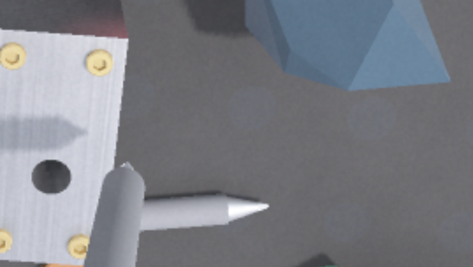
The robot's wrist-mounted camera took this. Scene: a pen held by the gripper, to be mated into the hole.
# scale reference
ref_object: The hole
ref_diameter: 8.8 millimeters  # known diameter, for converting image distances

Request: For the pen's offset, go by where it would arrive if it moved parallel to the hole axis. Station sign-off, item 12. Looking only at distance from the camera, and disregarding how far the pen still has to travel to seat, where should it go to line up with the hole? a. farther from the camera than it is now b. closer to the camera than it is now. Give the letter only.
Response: a
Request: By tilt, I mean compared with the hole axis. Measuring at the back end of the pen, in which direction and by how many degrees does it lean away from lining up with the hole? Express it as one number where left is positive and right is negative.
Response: +8°
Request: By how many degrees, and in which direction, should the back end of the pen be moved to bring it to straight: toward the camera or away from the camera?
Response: 7°, away from the camera
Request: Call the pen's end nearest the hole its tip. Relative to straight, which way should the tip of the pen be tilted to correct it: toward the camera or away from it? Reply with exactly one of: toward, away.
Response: toward
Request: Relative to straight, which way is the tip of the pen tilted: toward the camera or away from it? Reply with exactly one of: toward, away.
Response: away
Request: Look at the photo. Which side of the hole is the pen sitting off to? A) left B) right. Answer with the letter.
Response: B
